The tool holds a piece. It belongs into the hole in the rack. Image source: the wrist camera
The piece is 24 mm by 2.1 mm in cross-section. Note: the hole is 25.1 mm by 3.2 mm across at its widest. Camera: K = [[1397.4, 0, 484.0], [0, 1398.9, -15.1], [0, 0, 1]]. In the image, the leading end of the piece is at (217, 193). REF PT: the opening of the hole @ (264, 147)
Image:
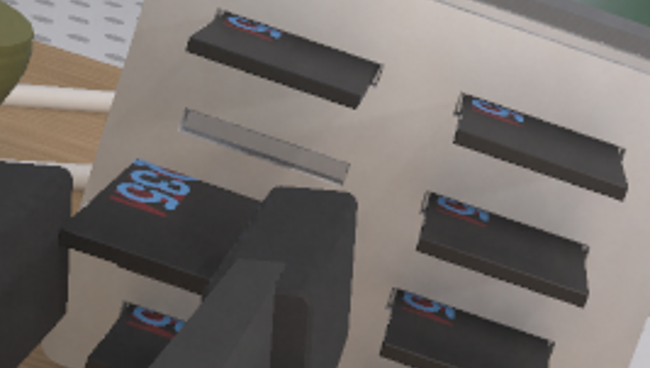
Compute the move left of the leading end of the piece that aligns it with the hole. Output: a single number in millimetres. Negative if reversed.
-4.2

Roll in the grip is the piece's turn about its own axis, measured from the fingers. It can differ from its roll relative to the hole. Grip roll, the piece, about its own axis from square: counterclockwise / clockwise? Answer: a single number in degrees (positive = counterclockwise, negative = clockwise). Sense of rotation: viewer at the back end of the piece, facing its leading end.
-14

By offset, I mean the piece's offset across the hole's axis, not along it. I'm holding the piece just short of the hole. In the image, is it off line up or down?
down

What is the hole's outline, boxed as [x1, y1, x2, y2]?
[180, 109, 348, 185]

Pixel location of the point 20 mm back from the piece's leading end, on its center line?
(181, 237)

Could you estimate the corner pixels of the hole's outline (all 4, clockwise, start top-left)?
(186, 109), (348, 165), (341, 185), (180, 130)

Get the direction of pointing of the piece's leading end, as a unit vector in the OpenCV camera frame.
[0.03, -0.13, 0.99]

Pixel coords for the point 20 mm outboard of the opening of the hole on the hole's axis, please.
(236, 183)

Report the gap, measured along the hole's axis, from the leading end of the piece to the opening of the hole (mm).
12.9 mm

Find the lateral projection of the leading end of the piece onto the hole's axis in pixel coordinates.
(246, 170)

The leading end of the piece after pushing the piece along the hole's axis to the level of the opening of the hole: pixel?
(236, 169)
